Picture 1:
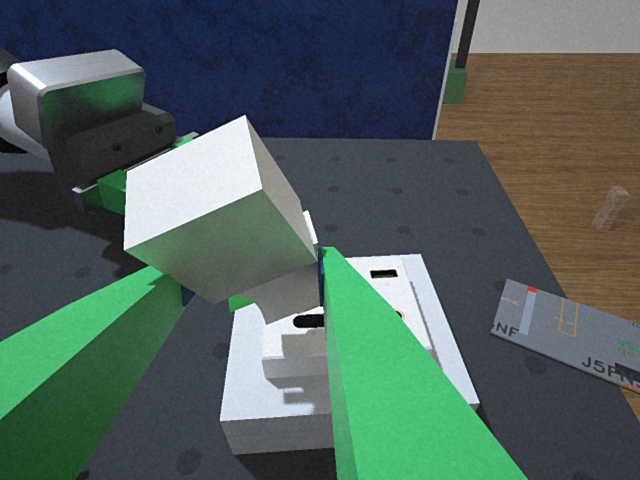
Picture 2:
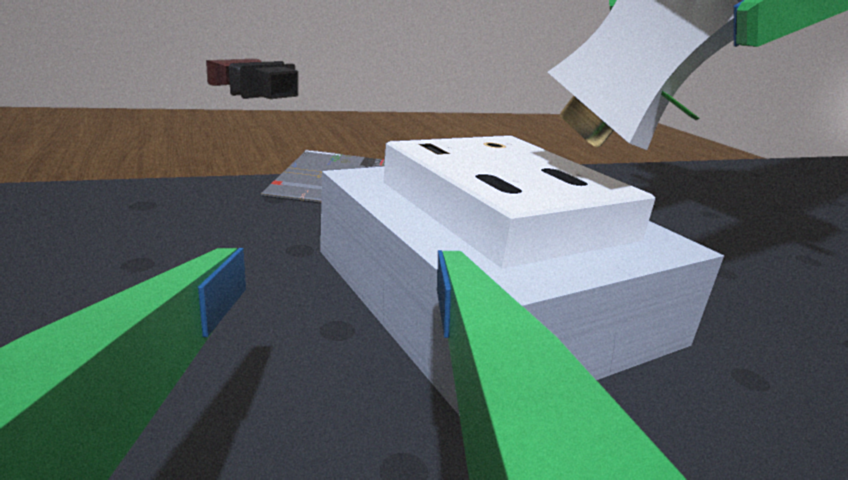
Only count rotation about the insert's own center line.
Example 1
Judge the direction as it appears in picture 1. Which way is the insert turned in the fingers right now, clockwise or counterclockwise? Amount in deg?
Counterclockwise, 15°
